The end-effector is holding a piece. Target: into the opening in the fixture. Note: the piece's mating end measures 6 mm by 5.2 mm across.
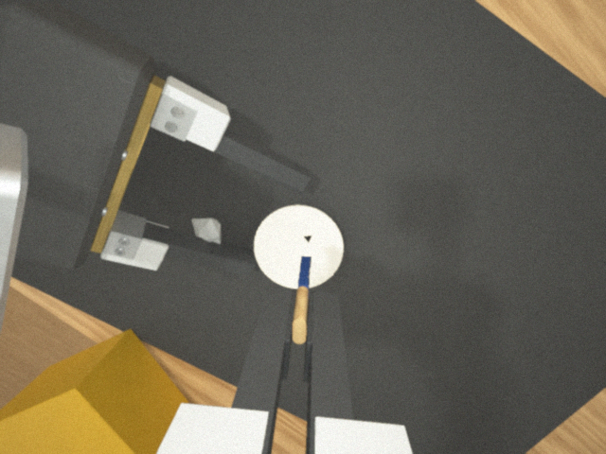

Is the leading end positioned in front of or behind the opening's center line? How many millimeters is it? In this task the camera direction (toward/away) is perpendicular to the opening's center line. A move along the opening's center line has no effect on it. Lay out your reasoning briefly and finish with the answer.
Leading end at x=306, y=258, opening at x=308, y=238
Gap along the axis ≈ 41.7 mm
Pushed straight in, it lands at x=308, y=234
Its miss has a component of 3.5 px toward the viewer
Scale that way ≈ 1.31 px/mm
Offset = 3.5 / 1.31 = 2.7 mm
Answer: 2.7 mm in front

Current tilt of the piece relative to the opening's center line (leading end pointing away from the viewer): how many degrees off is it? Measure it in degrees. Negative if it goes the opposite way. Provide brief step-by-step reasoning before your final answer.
Leading end at x=306, y=258
50 mm back along its center line: x=301, y=306
If it were straight, that would be at x=302, y=306
The difference has a component of 0.1 px away from the viewer
At about 2.02 px/mm, that's 0.1 / 2.02 = 0.0 mm
Its tail end leans asin(0.0 / 50) = 0° that way
Answer: 0

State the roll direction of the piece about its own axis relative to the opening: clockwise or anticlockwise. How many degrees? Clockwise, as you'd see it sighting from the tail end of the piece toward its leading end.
Can't tell exactly from this view: somewhere between 20° clockwise and 11° anticlockwise. A closer look or another angle would help.
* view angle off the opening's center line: 20°
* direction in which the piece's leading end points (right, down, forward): [0.05, -0.31, 0.95]
